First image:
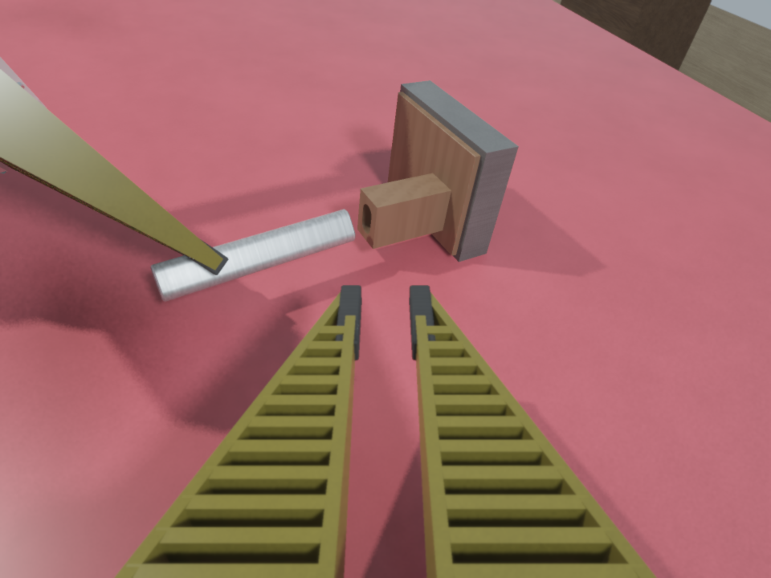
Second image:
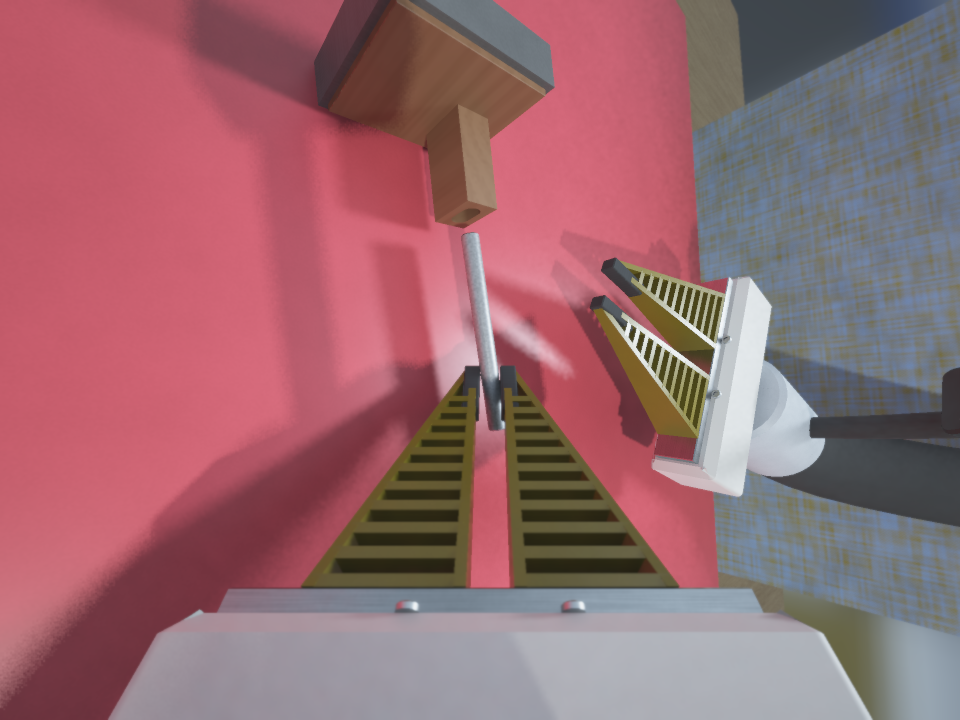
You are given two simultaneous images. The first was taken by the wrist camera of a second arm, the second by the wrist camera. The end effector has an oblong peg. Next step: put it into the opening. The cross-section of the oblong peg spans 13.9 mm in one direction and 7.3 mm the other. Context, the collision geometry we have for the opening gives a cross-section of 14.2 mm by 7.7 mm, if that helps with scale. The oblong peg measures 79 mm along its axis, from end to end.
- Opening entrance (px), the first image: x=366, y=219
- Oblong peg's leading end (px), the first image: x=349, y=224
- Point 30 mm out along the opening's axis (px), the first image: x=300, y=234
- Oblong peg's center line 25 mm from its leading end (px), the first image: x=294, y=241
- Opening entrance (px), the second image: x=465, y=215
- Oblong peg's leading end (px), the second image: x=469, y=237
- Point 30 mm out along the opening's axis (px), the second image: x=473, y=289
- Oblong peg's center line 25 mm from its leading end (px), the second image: x=478, y=298
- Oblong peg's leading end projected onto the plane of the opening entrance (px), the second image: x=467, y=216
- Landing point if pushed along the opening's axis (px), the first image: x=367, y=220
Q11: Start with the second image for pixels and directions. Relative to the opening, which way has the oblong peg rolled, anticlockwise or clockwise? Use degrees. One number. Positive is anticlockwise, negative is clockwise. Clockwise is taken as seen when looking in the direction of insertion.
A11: +41
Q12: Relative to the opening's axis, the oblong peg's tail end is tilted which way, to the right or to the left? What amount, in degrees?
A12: 2 degrees right
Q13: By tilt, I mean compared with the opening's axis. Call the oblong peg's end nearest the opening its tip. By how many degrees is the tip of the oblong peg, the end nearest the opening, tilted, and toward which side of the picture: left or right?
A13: 2° to the left
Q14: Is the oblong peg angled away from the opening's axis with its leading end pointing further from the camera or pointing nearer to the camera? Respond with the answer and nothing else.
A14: Nearer
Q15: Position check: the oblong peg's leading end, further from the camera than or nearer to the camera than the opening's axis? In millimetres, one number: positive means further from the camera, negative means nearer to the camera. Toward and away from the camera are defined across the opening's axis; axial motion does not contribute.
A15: +0.7
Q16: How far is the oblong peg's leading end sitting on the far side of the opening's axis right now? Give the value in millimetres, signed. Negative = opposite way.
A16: +0.7
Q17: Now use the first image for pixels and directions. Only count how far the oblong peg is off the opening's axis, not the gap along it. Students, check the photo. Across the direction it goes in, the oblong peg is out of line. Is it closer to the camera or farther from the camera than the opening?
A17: Closer
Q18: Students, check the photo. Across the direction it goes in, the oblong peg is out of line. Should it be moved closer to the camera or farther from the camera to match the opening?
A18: Farther
